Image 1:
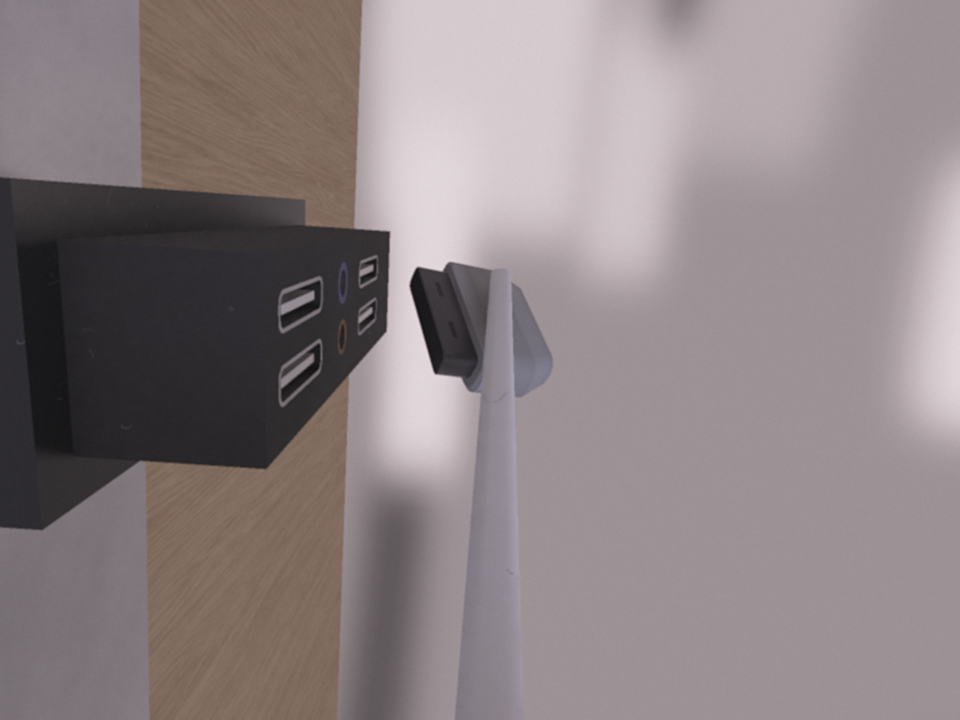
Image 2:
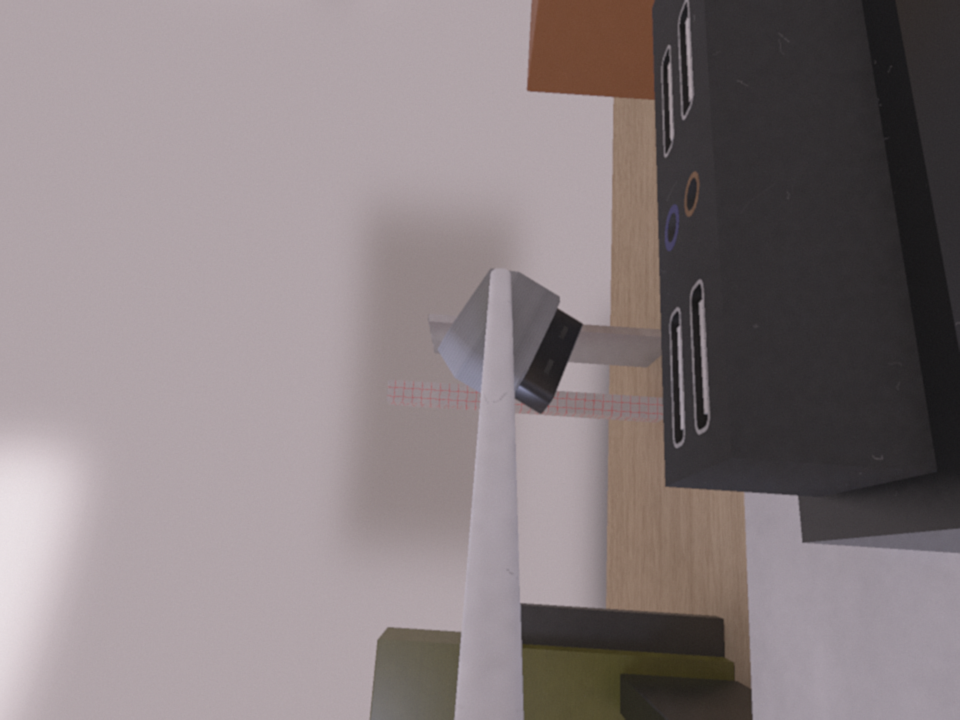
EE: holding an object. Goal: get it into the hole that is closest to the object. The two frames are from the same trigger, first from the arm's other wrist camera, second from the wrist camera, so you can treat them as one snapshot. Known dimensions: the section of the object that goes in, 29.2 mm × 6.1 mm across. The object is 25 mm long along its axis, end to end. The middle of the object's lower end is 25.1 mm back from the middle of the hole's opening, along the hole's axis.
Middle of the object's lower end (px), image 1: [425, 317]
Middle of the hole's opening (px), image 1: [302, 302]
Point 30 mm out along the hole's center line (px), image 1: [449, 311]
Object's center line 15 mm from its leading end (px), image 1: [489, 327]
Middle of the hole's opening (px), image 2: [677, 376]
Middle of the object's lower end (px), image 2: [563, 366]
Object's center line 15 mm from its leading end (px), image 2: [504, 330]
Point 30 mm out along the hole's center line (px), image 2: [540, 367]
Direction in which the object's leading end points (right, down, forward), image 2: [0.86, 0.52, 0.02]
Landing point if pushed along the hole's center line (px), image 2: [679, 374]
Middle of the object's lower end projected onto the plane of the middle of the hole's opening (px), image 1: [302, 309]
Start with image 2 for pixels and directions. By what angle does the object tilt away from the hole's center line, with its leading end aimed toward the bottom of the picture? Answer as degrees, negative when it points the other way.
+27
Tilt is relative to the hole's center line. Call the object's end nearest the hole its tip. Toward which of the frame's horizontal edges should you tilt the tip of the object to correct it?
Toward the top edge
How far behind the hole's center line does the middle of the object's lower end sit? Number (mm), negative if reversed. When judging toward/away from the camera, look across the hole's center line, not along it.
-1
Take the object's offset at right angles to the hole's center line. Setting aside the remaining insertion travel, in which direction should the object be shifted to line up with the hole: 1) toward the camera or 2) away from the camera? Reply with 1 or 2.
2
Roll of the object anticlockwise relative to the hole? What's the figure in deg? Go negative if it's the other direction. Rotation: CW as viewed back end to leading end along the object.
+29
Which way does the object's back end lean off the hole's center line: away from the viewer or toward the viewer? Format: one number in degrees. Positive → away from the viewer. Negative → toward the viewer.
-1
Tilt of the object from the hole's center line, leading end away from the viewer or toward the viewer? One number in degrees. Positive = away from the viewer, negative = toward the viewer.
+1
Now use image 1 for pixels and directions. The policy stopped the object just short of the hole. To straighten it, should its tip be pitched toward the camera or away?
Its tip should be pitched away from the camera.
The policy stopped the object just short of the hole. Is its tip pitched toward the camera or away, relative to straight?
Its tip is pitched toward the camera.
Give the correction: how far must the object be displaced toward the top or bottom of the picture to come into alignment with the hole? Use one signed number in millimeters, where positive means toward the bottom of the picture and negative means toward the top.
-1 mm
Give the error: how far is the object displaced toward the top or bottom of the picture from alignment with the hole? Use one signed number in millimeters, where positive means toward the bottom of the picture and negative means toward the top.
+1 mm
